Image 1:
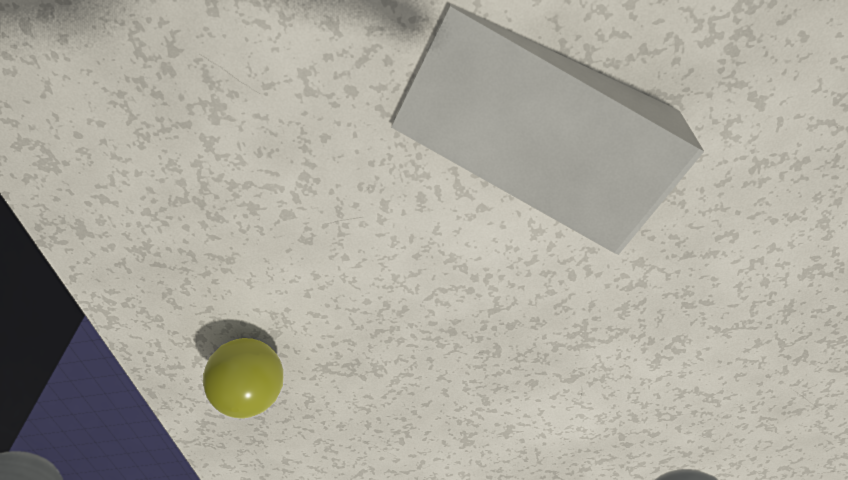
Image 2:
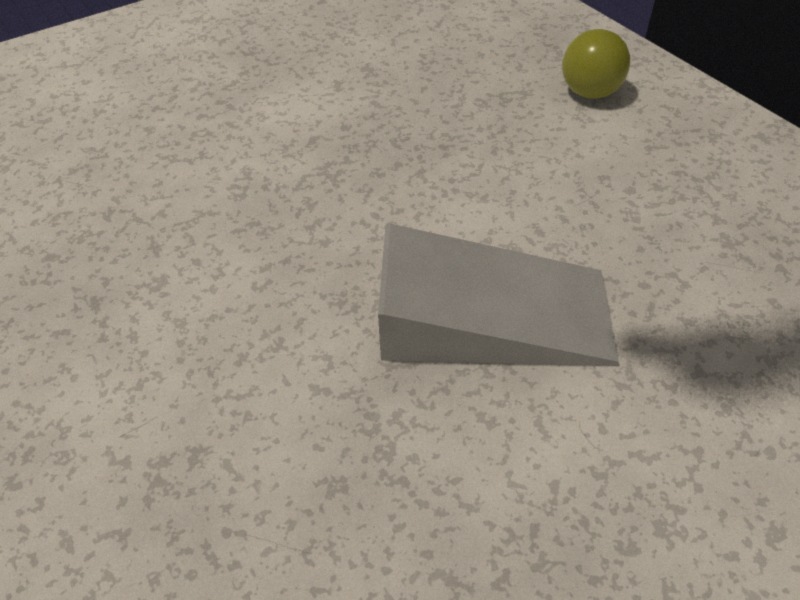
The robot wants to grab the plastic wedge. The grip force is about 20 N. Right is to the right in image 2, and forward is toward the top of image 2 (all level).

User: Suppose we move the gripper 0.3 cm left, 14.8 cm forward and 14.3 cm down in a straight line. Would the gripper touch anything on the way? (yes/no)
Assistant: no
